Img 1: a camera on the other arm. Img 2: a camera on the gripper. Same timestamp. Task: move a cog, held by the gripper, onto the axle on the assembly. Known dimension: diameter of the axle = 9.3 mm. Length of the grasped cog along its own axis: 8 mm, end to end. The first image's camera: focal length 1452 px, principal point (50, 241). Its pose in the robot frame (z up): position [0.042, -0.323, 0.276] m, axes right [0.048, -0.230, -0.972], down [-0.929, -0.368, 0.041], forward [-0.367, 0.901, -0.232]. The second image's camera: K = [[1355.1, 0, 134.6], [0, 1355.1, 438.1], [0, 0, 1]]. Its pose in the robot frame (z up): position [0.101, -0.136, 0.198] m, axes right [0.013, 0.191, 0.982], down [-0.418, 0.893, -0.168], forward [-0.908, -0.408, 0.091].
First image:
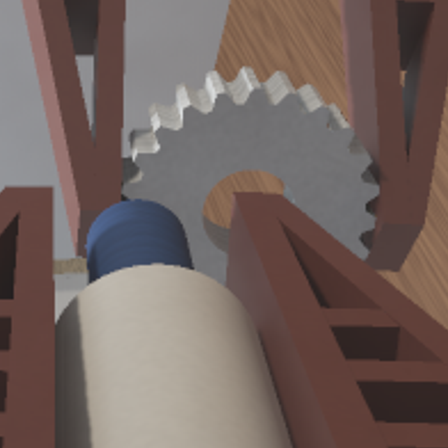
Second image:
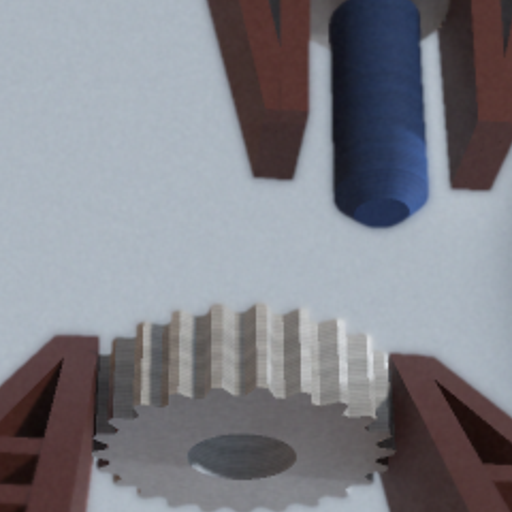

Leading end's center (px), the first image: (249, 214)
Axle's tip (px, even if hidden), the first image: (135, 238)
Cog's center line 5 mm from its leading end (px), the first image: (243, 197)
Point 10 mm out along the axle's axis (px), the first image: (130, 202)
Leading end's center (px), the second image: (241, 378)
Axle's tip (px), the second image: (381, 214)
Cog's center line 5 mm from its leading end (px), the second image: (241, 427)
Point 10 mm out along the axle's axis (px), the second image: (385, 304)
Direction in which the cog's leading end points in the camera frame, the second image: [0.03, -0.90, 0.43]
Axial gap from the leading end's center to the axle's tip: 16.7 mm
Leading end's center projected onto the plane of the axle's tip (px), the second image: (243, 226)
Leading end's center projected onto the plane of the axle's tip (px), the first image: (271, 276)
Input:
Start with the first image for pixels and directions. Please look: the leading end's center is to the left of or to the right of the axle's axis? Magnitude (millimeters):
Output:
Right, 11.4 mm
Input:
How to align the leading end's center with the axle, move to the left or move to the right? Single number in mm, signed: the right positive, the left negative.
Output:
-11.4
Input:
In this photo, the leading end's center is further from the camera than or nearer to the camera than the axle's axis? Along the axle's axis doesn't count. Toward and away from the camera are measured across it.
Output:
Further
